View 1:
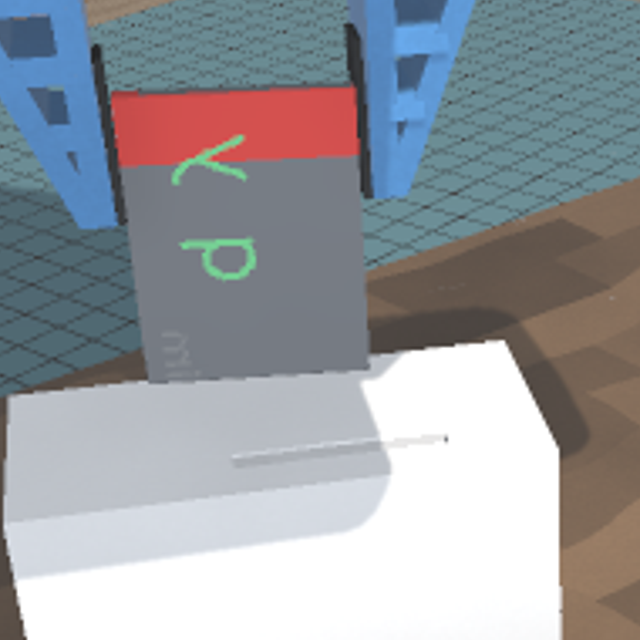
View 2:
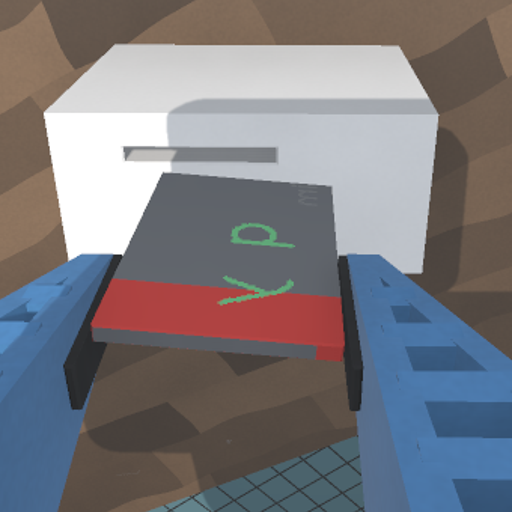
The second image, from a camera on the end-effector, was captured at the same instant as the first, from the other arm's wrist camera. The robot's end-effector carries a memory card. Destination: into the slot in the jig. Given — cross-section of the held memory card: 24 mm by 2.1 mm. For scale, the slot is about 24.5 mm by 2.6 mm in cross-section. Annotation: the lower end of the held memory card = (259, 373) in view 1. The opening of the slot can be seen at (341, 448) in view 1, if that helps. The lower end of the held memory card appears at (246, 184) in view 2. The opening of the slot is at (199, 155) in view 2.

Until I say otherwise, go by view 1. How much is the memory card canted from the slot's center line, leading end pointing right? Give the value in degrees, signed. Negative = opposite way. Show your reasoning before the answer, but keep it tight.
Leading end at (259, 373)
30 mm back along its center line: (235, 108)
If it were straight, that would be at (232, 108)
The difference has a component of 3.8 px right
At about 10.09 px/mm, that's 3.8 / 10.09 = 0.4 mm
Its tail end leans asin(0.4 / 30) = 1° that way, so its leading end points left
Final answer: -1
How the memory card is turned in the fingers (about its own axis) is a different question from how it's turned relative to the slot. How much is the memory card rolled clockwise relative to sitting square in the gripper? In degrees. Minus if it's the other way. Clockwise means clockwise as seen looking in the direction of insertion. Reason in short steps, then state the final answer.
Across its leading end, its midline runs from (148, 380) to (369, 366)
Square in the fingers, that would run from (148, 384) to (368, 362)
So it's rolled about 5° clockwise
Final answer: 5
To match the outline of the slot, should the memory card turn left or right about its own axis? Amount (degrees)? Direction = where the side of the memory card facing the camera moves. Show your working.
Across its leading end, its midline runs from (148, 380) to (369, 366)
Matched to the slot, that would run from (148, 384) to (368, 362)
So it's rolled about 5° left
Final answer: right, 5°
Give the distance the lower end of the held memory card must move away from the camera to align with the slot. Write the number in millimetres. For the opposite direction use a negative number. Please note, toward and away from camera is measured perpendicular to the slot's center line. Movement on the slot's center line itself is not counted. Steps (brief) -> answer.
View 1: leading end at (259, 373), slot at (341, 448)
View 2: leading end at (246, 184), slot at (199, 155)
Let g be the gap along the axis, d the offset away from view 1's camera, and s the offset to the right in view 1
s ≈ -8.3 mm
In view 1 it looks 8.8 mm out along the axis: 0.87 g + 0.5 d + 0.01 s = 8.8
In view 2 it looks 1.9 mm out along the axis: 0.45 g + 0.86 d + 0.24 s = 1.9
Solving: g = 10.9 mm, d = -1.2 mm
Final answer: 1.2
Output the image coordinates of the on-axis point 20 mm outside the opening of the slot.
(329, 288)
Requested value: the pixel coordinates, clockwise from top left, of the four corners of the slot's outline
(233, 455), (444, 430), (448, 440), (235, 466)
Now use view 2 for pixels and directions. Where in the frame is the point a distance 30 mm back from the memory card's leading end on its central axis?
(219, 329)
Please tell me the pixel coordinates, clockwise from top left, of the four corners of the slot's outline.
(122, 147), (276, 148), (276, 163), (124, 162)
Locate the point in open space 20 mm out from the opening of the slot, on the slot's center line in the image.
(177, 221)
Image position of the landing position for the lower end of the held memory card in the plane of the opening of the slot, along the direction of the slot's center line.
(252, 152)
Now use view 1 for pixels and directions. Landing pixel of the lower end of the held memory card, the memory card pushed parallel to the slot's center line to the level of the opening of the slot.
(268, 459)
